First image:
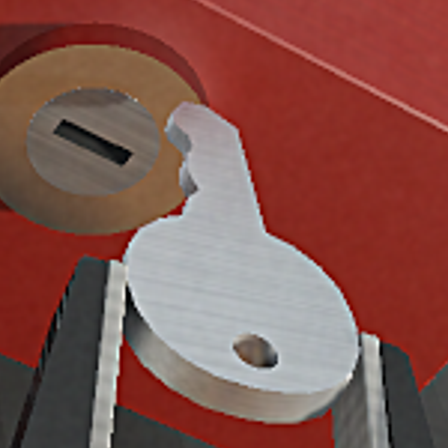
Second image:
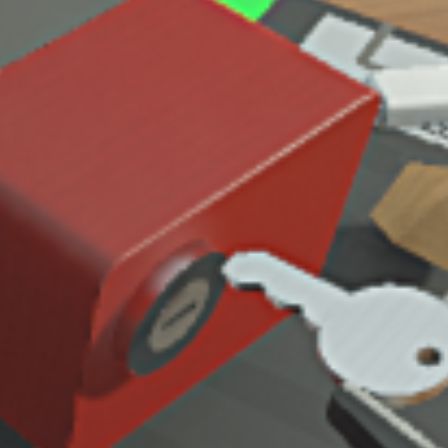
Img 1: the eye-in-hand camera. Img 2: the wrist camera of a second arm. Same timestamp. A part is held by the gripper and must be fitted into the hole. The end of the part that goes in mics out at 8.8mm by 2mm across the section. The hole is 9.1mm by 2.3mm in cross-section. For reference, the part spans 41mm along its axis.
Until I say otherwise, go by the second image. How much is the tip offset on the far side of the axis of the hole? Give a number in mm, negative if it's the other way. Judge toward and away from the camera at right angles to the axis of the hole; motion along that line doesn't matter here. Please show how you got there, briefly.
The second image: tip at (229, 264), hole at (179, 315)
The first image: tip at (191, 111), hole at (93, 142)
Let g be the gap along the axis, d the offset away from the second image's camera, and s the offset downward in the second image
s ≈ -11.9 mm
In the second image it looks 1.6 mm out along the axis: 0.93 g + 0.37 d + 0.01 s = 1.6
In the first image it looks -3.7 mm out along the axis: 0.63 g + 0.75 d + 0.21 s = -3.7
Solving: g = 3.7 mm, d = -4.7 mm
Answer: -4.7
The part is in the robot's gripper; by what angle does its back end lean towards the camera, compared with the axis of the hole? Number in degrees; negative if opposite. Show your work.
If it were straight, the part would be seen about 69° from end-on
It's seen about 66° from end-on
Its back end leans 69 - 66 = 3° closer to the camera, so its tip points farther from the camera
Answer: 3
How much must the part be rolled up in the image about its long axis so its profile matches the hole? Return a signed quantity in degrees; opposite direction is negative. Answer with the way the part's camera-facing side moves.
12
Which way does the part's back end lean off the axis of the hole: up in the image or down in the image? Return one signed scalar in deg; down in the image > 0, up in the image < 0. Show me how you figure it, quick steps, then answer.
Tip at (229, 264)
30 mm back along its center line: (386, 342)
If it were straight, that would be at (374, 364)
The difference has a component of 24.6 px up in the image
At about 6.53 px/mm, that's 24.6 / 6.53 = 3.8 mm
Its back end leans asin(3.8 / 30) = 7° that way, so its tip points down in the image
Answer: -7
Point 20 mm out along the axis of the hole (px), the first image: (83, 276)
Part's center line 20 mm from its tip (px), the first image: (218, 231)
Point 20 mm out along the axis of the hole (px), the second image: (268, 380)
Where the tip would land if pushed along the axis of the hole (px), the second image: (213, 253)
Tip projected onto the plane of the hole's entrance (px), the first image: (190, 90)
